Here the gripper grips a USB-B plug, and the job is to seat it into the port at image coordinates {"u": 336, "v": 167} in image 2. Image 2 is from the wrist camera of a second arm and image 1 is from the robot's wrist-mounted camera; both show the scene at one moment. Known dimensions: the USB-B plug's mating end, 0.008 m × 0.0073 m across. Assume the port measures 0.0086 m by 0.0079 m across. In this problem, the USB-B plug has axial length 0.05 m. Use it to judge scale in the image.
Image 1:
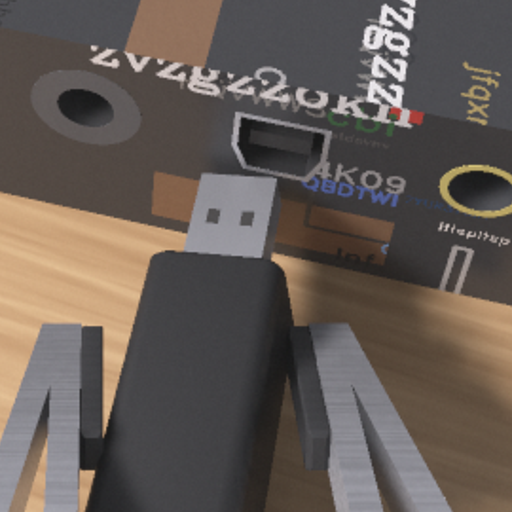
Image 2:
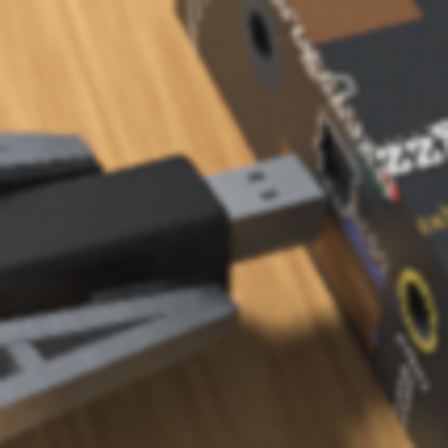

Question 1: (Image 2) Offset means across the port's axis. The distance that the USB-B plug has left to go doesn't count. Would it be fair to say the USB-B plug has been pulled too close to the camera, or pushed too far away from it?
pushed
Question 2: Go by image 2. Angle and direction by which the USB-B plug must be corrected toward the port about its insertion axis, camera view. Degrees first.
12° clockwise
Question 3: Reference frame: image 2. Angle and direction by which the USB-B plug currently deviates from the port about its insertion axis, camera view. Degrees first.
12° counterclockwise
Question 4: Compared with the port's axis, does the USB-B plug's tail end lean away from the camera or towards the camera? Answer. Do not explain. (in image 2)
towards
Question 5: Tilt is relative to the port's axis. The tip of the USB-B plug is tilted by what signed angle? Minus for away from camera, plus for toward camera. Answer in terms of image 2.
-2°
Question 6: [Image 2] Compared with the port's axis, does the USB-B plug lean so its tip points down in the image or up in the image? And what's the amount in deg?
down, 1°
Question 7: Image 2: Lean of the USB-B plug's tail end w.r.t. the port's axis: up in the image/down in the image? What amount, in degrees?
up, 1°
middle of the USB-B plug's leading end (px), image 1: [243, 196]
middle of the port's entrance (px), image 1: [279, 148]
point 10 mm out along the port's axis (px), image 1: [262, 228]
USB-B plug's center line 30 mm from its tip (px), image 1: [189, 454]
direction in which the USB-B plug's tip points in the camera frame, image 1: [0.24, -0.66, 0.72]
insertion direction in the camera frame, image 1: [0.25, -0.68, 0.69]
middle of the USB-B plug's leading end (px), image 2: [310, 200]
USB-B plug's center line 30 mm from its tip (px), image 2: [48, 268]
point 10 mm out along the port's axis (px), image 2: [248, 191]
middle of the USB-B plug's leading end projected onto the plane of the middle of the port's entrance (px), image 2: [319, 198]
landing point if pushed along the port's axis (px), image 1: [245, 188]
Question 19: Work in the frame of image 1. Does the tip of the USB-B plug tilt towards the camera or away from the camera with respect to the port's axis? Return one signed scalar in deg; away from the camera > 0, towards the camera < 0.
2
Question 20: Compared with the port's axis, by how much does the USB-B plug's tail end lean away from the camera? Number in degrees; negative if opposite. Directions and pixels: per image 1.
-2
